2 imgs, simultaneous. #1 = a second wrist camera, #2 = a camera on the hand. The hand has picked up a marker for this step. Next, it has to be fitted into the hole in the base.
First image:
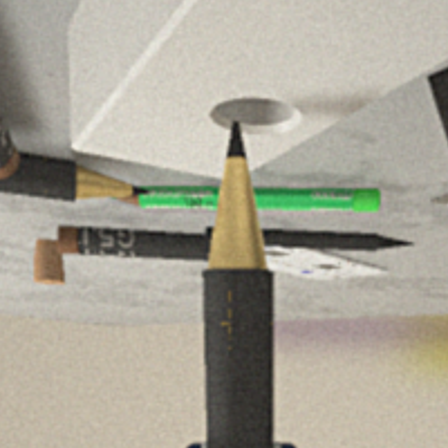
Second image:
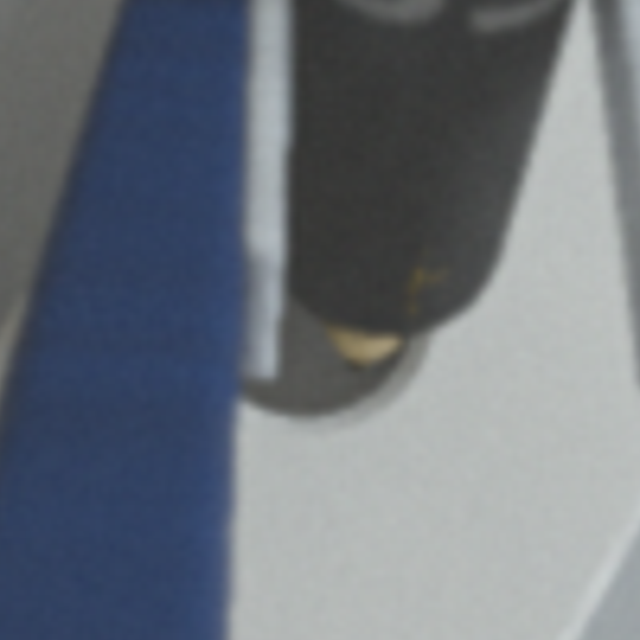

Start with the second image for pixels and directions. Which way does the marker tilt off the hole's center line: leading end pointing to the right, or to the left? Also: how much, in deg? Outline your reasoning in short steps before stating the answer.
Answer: Leading end at (357, 359)
50 mm back along its center line: (416, 44)
If it were straight, that would be at (436, 102)
The difference has a component of 18.5 px to the left
At about 21.06 px/mm, that's 18.5 / 21.06 = 0.9 mm
Its tail end leans asin(0.9 / 50) = 1° that way, so its leading end points to the right
Final answer: Right, 1°

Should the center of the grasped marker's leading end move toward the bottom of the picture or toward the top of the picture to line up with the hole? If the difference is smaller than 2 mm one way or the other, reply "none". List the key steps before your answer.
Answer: Leading end at (357, 359), hole at (302, 295)
Gap along the axis ≈ 2.5 mm
Pushed straight in, it lands at (354, 369)
Its miss has a component of 73.0 px toward the bottom of the picture
Scale that way ≈ 16.07 px/mm
Offset = 73.0 / 16.07 = 4.5 mm
Final answer: Up

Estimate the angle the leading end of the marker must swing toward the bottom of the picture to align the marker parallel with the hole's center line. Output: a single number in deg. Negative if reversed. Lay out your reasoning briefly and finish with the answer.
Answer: Leading end at (357, 359)
50 mm back along its center line: (416, 44)
If it were straight, that would be at (436, 102)
The difference has a component of 58.8 px toward the top of the picture
At about 20.43 px/mm, that's 58.8 / 20.43 = 2.9 mm
Its tail end leans asin(2.9 / 50) = 3° that way, so its leading end points toward the bottom of the picture
Final answer: -3

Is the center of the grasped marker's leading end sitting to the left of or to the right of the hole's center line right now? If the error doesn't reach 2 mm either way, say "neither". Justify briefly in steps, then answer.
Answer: Leading end at (357, 359), hole at (302, 295)
Gap along the axis ≈ 2.5 mm
Pushed straight in, it lands at (354, 369)
Its miss has a component of 51.4 px to the right
Scale that way ≈ 15.88 px/mm
Offset = 51.4 / 15.88 = 3.2 mm
Final answer: Right
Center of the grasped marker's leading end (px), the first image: (235, 122)
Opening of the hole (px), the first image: (256, 117)
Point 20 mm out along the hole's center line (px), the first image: (254, 228)
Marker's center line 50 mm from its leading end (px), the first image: (240, 399)
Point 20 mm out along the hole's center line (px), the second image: (323, 204)
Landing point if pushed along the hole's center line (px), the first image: (235, 107)
